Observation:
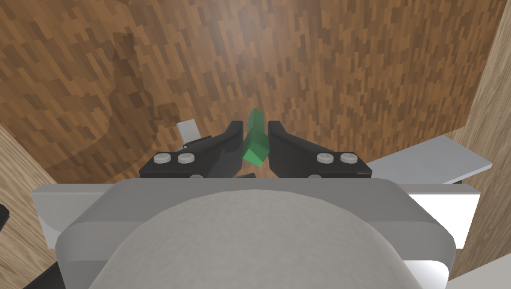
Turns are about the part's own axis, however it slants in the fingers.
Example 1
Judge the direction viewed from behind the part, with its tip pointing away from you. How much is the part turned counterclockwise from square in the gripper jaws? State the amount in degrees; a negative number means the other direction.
-29
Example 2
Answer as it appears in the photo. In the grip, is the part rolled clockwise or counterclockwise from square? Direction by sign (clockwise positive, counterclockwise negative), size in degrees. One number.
29
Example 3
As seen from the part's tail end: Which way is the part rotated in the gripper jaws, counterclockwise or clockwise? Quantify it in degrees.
clockwise, 29°
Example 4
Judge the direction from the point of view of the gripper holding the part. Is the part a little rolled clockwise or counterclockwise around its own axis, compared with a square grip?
clockwise
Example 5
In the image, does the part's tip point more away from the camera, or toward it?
away
